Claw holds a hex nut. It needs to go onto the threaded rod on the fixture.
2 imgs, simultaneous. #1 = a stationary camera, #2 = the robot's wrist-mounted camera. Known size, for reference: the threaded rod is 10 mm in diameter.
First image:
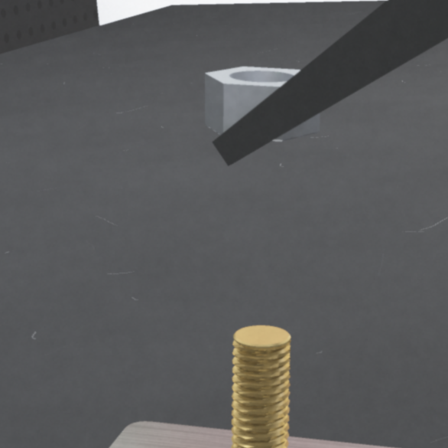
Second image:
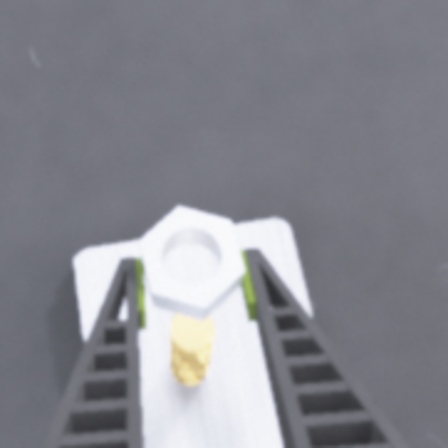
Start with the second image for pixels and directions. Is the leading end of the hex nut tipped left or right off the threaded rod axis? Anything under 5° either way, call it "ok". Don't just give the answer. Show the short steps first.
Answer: Leading end at [190, 272]
10 mm back along its center line: [191, 252]
If it were straight, that would be at [191, 252]
The difference has a component of 0.1 px left
At about 5.93 px/mm, that's 0.1 / 5.93 = 0.0 mm
Its back end leans asin(0.0 / 10) = 0° that way
Final answer: ok

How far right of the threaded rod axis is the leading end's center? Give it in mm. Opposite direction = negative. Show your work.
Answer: Leading end at [190, 272], threaded rod at [192, 328]
Gap along the axis ≈ 35.2 mm
Pushed straight on, it lands at [187, 327]
Its miss has a component of 4.8 px left
Scale that way ≈ 4.71 px/mm
Offset = 4.8 / 4.71 = 1.0 mm
Final answer: -1.0

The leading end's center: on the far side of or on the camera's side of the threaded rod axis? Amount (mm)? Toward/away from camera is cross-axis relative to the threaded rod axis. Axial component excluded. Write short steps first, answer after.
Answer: The second image: leading end at [190, 272], threaded rod at [192, 328]
The first image: leading end at [261, 129], threaded rod at [262, 334]
Let g be the gap along the axis, d the offset away from the second image's camera, and s the offset to the right in the second image
s ≈ -1.0 mm
In the second image it looks 9.6 mm out along the axis: 0.27 g + 0.96 d + 0.01 s = 9.6
In the first image it looks 32.7 mm out along the axis: 0.94 g + 0.16 d + 0.31 s = 32.7
Solving: g = 35.1 mm, d = 0.1 mm
Final answer: far side, 0.1 mm

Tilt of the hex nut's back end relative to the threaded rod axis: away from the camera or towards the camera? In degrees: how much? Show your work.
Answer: If it were straight, the hex nut would be seen about 19° from end-on
It's seen about 19° from end-on
Its back end leans 19 - 19 = 0°
Final answer: 0°
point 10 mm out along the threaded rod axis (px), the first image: [263, 278]
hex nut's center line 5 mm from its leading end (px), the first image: [262, 98]
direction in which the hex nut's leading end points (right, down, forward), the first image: [-0.04, 0.95, 0.32]
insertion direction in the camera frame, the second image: [-0.02, 0.48, 0.88]
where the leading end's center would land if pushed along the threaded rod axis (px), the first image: [258, 336]
